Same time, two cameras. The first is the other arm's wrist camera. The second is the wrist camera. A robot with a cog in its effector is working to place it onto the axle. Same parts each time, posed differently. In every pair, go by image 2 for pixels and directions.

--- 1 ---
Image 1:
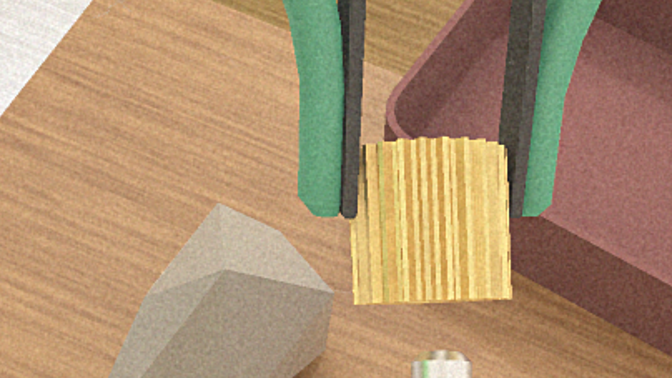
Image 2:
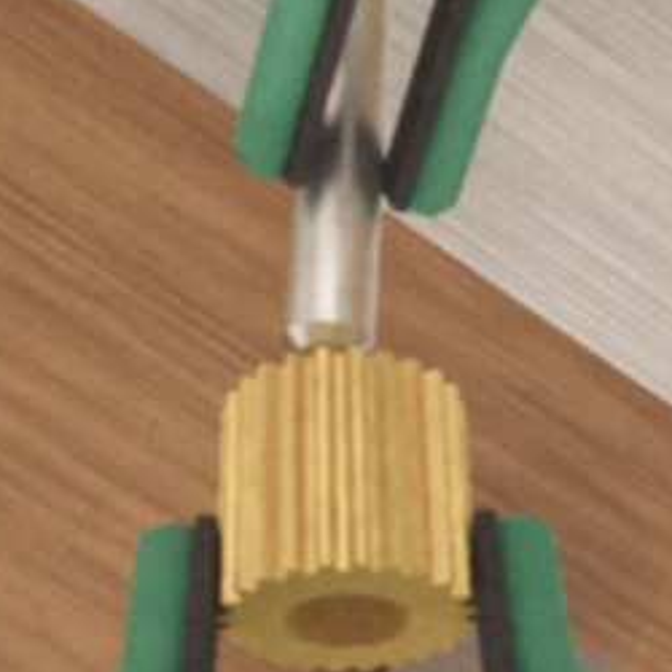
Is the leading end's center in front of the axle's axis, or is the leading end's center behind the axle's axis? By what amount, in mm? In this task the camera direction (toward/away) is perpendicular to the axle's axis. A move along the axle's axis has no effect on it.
2.0 mm in front
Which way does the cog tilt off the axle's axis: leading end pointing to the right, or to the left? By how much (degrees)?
4° left
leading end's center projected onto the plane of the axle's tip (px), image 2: (347, 349)
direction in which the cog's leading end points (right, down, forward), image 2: [-0.01, -0.87, 0.49]

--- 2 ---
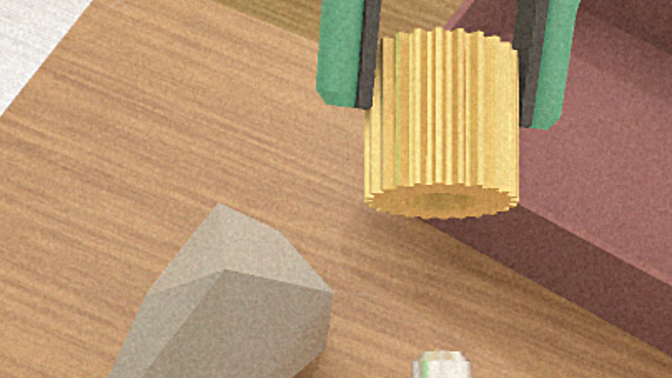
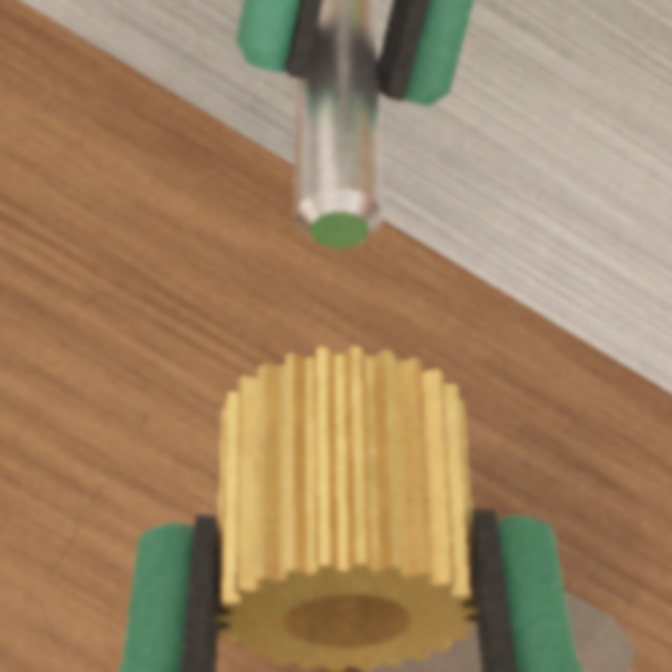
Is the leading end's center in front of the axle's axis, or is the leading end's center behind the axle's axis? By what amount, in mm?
0.0 mm
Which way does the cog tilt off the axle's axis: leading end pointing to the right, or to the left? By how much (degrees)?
0°
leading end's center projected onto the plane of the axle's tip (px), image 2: (339, 229)
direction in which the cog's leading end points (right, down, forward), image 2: [-0.01, -0.87, 0.49]

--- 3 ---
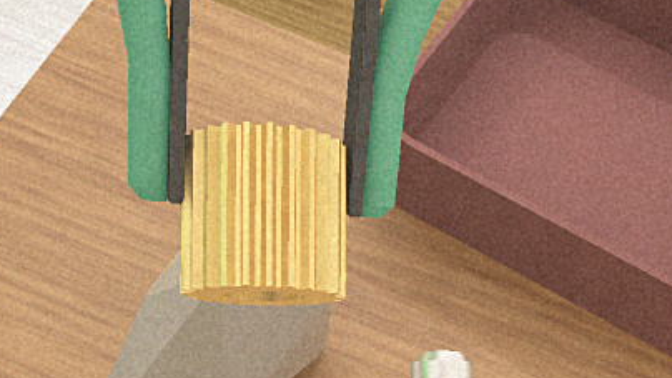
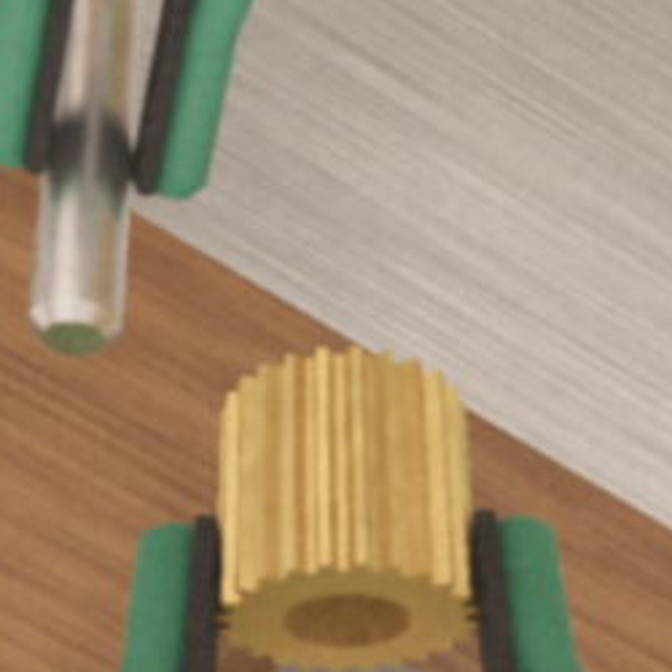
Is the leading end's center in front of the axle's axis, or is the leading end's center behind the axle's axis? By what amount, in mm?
0.2 mm behind
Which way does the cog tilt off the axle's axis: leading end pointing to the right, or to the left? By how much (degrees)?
0°
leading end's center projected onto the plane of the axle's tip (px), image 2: (341, 349)
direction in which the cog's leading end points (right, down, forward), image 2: [-0.01, -0.87, 0.49]

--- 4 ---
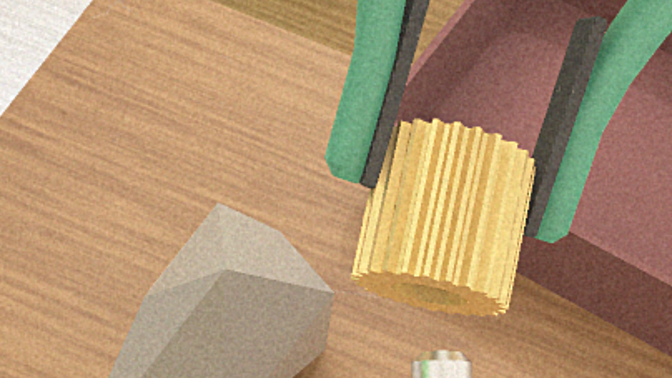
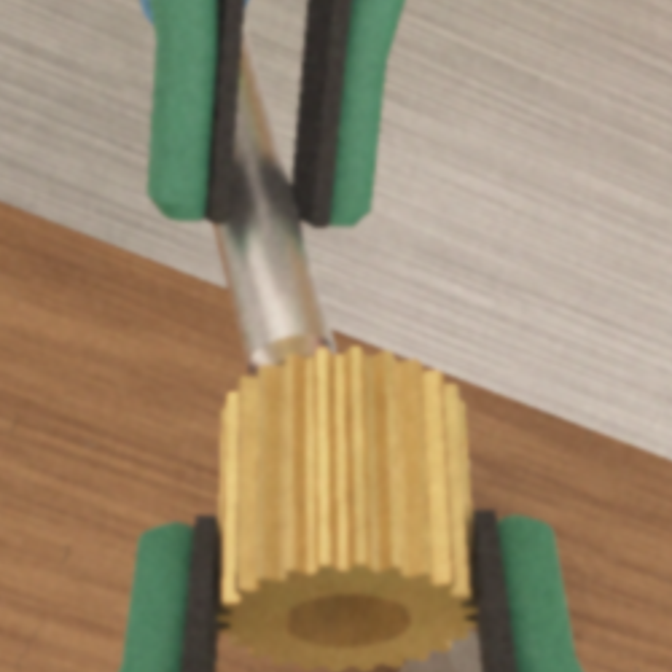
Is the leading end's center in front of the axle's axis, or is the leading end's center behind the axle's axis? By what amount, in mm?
3.2 mm in front
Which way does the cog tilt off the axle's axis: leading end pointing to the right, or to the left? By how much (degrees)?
12° right
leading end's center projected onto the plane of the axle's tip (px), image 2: (324, 348)
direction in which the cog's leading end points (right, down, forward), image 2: [-0.01, -0.87, 0.49]

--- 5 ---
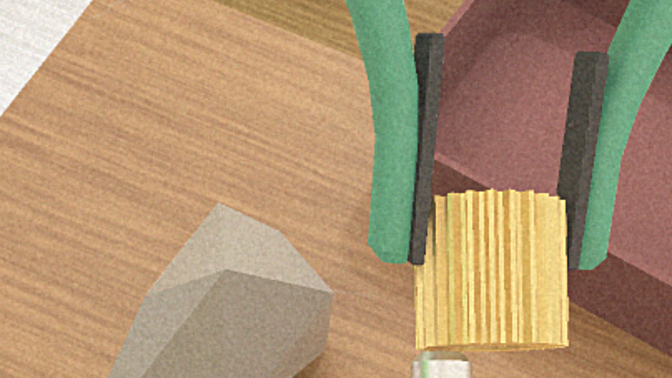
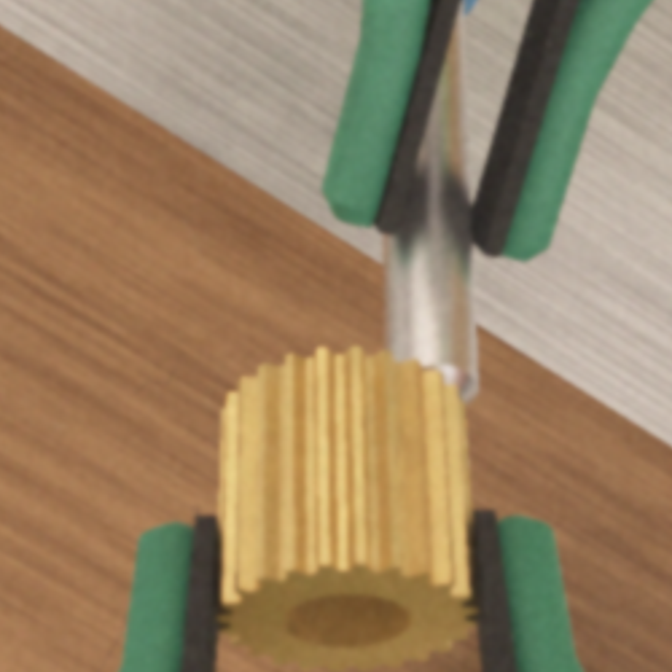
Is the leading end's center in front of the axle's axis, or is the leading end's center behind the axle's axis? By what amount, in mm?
0.4 mm behind
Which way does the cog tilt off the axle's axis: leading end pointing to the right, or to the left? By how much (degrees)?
2° left
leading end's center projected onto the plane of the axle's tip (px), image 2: (343, 406)
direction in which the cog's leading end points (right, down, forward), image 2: [-0.01, -0.87, 0.49]

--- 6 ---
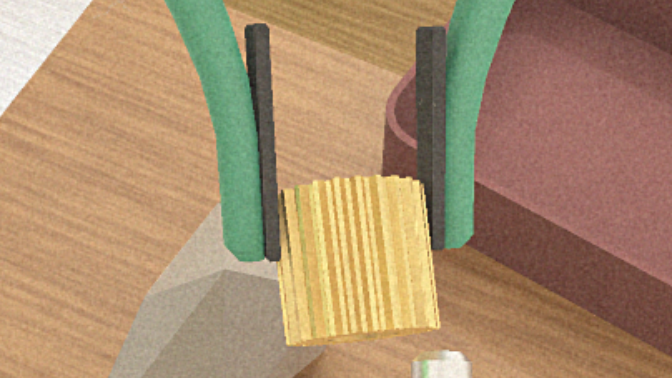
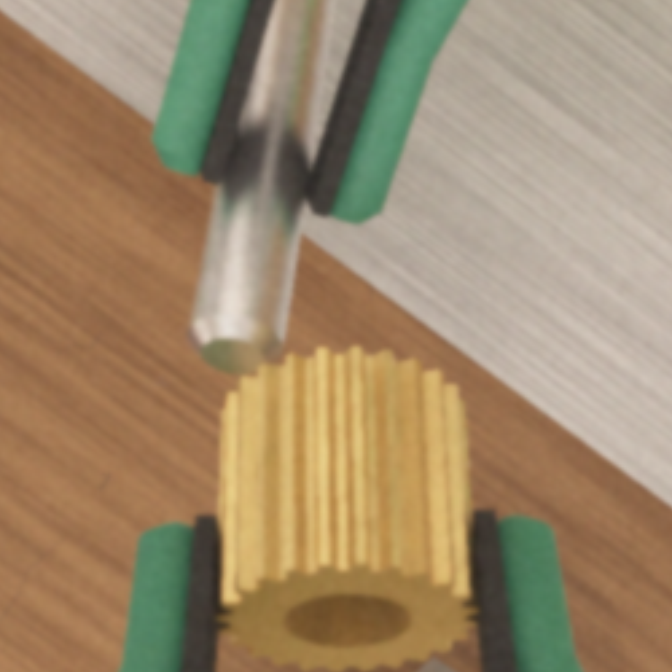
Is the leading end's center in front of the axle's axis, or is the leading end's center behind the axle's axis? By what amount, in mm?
3.8 mm behind
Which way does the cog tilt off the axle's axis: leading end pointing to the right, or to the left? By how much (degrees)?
7° left
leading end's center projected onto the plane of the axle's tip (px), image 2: (346, 394)
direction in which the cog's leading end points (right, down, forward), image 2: [-0.01, -0.87, 0.49]
